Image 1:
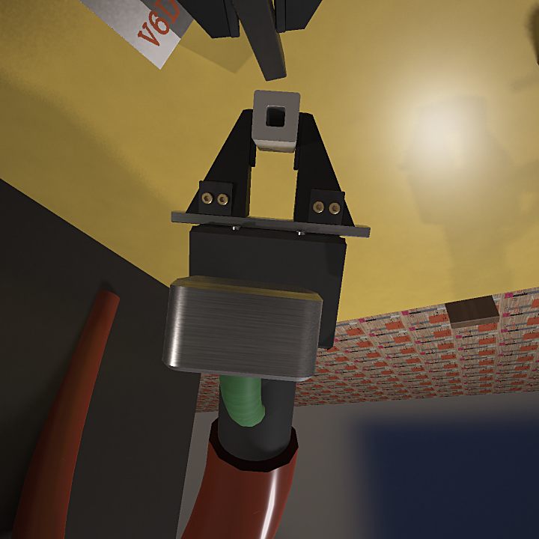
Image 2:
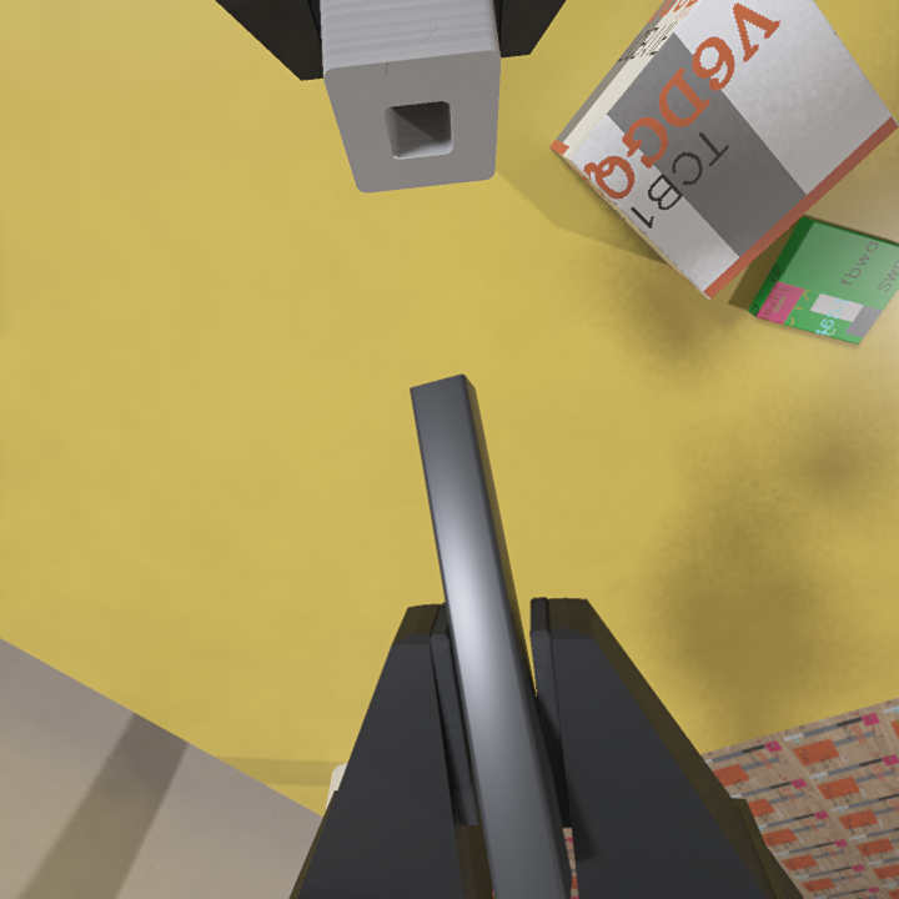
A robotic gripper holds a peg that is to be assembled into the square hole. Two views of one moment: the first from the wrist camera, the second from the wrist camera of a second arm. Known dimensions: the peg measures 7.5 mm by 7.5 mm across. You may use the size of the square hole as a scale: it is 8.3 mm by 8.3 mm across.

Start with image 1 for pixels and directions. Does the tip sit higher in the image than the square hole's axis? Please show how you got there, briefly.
Tip at [274, 67], square hole at [275, 116]
Gap along the axis ≈ 33.0 mm
Pushed straight in, it lands at [277, 97]
Its miss has a component of 19.2 px toward the top of the picture
Scale that way ≈ 2.46 px/mm
Offset = 19.2 / 2.46 = 7.8 mm
Answer: Yes
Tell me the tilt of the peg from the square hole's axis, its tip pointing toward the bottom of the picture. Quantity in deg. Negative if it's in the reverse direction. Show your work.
Tip at [274, 67]
30 mm back along its center line: [259, 20]
If it were straight, that would be at [270, 19]
The difference has a component of 0.4 px toward the bottom of the picture
At about 4.62 px/mm, that's 0.4 / 4.62 = 0.1 mm
Its tail end leans asin(0.1 / 30) = 0° that way
Answer: 0
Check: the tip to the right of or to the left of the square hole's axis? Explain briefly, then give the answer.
Tip at [274, 67], square hole at [275, 116]
Gap along the axis ≈ 33.0 mm
Pushed straight in, it lands at [277, 97]
Its miss has a component of 1.7 px to the right
Scale that way ≈ 2.26 px/mm
Offset = 1.7 / 2.26 = 0.8 mm
Answer: Right
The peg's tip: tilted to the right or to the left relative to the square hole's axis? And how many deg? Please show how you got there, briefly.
Tip at [274, 67]
30 mm back along its center line: [259, 20]
If it were straight, that would be at [270, 19]
The difference has a component of 10.4 px to the left
At about 4.02 px/mm, that's 10.4 / 4.02 = 2.6 mm
Its tail end leans asin(2.6 / 30) = 5° that way, so its tip points to the right
Answer: Right, 5°
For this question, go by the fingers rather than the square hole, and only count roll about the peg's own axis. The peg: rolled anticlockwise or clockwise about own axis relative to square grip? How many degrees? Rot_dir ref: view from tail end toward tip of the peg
Anticlockwise, 4°
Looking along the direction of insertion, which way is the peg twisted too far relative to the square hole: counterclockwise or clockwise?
counterclockwise
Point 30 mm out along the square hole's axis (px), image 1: [272, 95]
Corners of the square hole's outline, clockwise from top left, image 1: [266, 105], [285, 106], [284, 127], [265, 125]
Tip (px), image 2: [443, 389]
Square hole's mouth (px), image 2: [419, 132]
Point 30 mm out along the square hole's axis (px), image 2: [439, 344]
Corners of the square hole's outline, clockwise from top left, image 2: [382, 108], [449, 101], [452, 152], [392, 159]
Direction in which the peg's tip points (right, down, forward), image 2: [-0.17, -0.96, 0.23]
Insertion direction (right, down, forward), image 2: [-0.09, -0.97, 0.22]
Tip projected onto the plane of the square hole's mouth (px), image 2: [424, 175]
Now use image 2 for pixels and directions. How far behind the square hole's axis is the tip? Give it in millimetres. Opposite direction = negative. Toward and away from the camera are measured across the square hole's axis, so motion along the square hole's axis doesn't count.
7.8
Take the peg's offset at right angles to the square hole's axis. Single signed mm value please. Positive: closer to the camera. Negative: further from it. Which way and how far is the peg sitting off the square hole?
-7.8
